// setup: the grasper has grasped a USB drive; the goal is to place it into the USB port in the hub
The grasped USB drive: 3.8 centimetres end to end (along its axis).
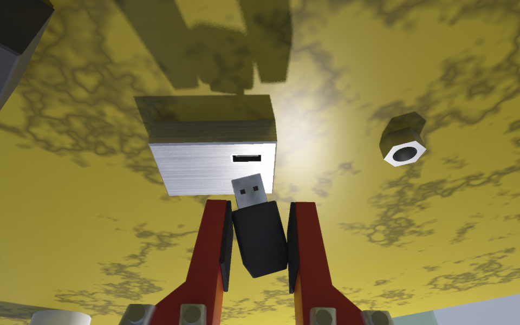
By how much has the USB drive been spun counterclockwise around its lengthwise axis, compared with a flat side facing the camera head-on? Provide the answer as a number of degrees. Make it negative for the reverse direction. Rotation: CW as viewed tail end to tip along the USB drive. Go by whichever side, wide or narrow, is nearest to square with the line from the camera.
-4
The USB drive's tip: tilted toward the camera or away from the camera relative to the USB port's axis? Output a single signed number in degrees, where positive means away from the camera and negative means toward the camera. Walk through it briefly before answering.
If it were straight, the USB drive would be seen about 54° from end-on
It's seen about 84° from end-on
Its tail end leans 84 - 54 = 30° away from the camera, so its tip points toward the camera
Final answer: -30
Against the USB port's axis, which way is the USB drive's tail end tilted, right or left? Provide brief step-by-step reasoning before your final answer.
Tip at (245, 176)
30 mm back along its center line: (264, 251)
If it were straight, that would be at (246, 247)
The difference has a component of 18.8 px right
At about 2.72 px/mm, that's 18.8 / 2.72 = 6.9 mm
Its tail end leans asin(6.9 / 30) = 13° that way, so its tip points left
Final answer: right
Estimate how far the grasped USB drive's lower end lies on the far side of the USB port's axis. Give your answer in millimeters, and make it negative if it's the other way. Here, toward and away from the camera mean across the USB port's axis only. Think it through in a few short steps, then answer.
Tip at (245, 176), USB port at (247, 158)
Gap along the axis ≈ 10.5 mm
Pushed straight in, it lands at (245, 156)
Its miss has a component of 1.6 px toward the camera
Scale that way ≈ 1.49 px/mm
Offset = 1.6 / 1.49 = 1.1 mm
Final answer: -1.1
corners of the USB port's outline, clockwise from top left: (232, 155), (261, 154), (261, 161), (232, 162)
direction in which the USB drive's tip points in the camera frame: [-0.25, -0.96, 0.14]
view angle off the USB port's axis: 51°
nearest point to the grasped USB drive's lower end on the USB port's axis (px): (247, 178)
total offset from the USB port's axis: 1.3 mm
